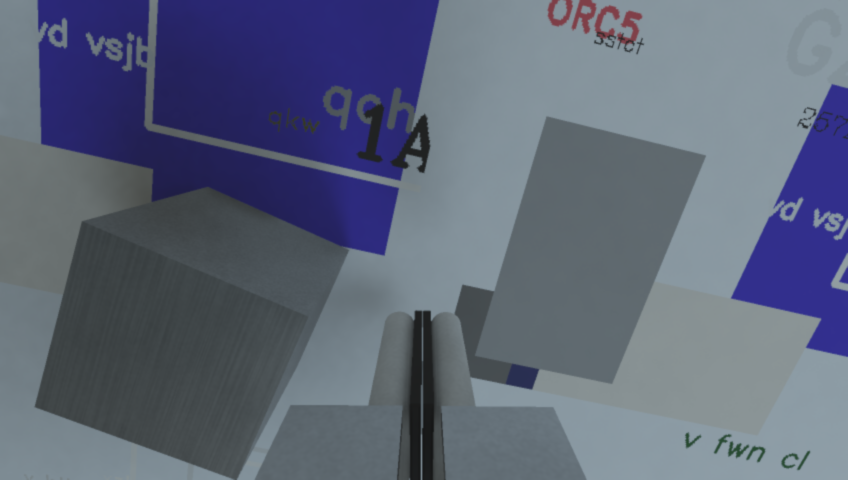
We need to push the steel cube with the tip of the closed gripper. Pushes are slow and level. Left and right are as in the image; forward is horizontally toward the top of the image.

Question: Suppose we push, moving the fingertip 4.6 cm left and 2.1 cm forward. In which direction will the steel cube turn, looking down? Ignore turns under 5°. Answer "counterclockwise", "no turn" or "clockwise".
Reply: counterclockwise
